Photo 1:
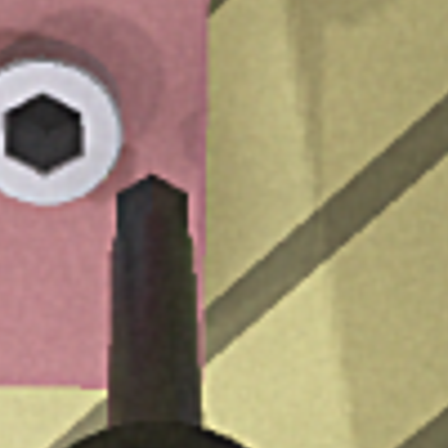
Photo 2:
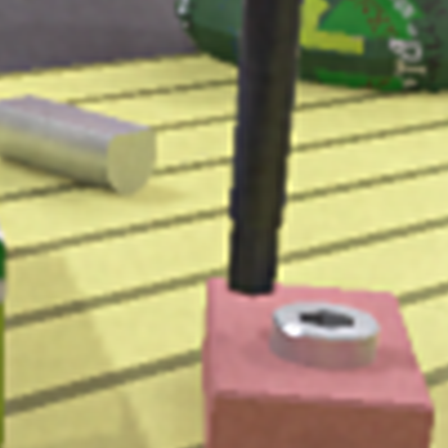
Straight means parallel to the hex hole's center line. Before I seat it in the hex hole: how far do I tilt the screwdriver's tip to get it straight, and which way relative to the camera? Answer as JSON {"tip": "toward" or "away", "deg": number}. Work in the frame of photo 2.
{"tip": "toward", "deg": 3.8}
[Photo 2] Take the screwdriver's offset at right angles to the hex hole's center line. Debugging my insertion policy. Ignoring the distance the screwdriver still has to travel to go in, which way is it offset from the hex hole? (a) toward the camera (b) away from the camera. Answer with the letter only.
b
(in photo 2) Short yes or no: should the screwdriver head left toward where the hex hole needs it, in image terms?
No
